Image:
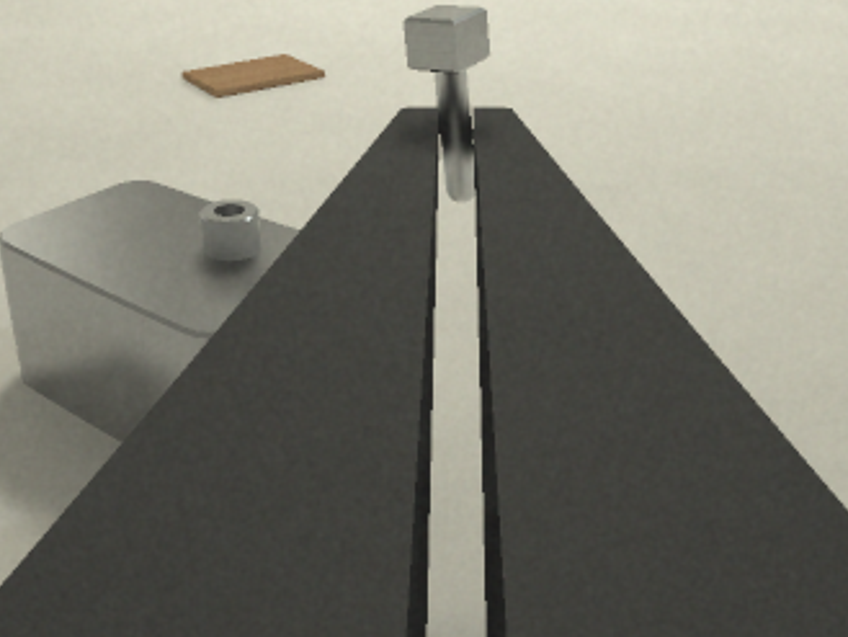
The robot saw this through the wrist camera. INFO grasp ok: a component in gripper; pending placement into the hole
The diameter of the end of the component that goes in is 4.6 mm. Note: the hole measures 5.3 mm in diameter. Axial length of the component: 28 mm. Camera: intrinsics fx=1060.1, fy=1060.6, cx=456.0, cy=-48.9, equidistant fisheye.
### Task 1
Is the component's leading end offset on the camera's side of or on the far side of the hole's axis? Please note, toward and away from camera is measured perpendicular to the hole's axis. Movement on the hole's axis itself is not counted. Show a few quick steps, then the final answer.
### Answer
Tip at [462, 201], hole at [229, 210]
Gap along the axis ≈ 9.8 mm
Pushed straight in, it lands at [462, 261]
Its miss has a component of 59.1 px towards the camera
Scale that way ≈ 2.64 px/mm
Offset = 59.1 / 2.64 = 22.4 mm
So: camera's side

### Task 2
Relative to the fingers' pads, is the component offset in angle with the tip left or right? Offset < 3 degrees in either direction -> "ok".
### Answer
right

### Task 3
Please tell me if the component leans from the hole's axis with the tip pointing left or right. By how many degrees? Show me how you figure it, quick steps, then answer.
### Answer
Tip at [462, 201]
20 mm back along its center line: [450, 70]
If it were straight, that would be at [462, 69]
The difference has a component of 12.5 px left
At about 7.1 px/mm, that's 12.5 / 7.1 = 1.8 mm
Its tail end leans asin(1.8 / 20) = 5° that way, so its tip points right
So: right, 5 degrees
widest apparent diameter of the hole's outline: 31 px
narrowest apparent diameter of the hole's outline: 12 px
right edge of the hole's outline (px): [244, 209]
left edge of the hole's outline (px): [213, 210]
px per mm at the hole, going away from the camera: 2.4
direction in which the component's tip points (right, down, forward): [0.09, 0.98, 0.17]
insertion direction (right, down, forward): [0.00, 0.99, 0.17]
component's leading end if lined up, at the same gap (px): [225, 155]
